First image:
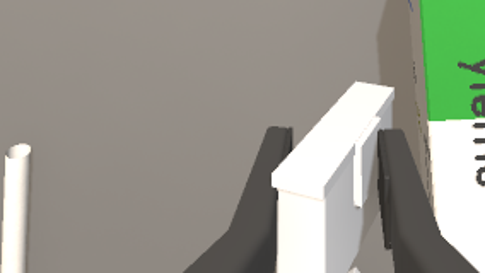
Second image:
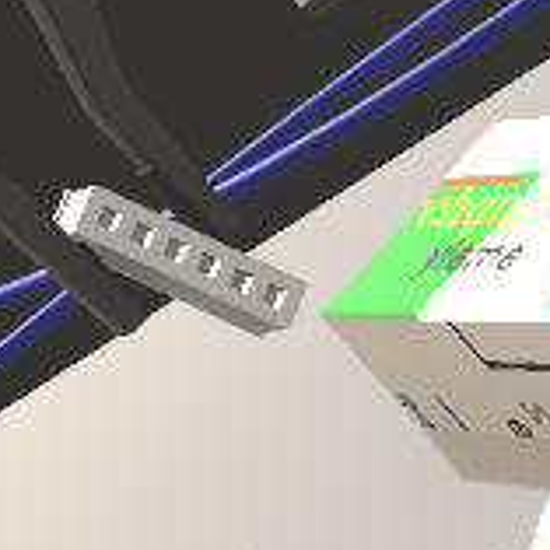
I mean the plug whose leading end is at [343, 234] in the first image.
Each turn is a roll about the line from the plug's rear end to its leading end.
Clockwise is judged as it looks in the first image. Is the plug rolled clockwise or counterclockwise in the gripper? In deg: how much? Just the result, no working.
21.1° clockwise

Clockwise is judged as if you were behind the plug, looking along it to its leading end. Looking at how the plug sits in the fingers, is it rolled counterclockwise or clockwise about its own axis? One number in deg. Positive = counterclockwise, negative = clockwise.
-21.1

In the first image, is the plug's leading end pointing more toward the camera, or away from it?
Away
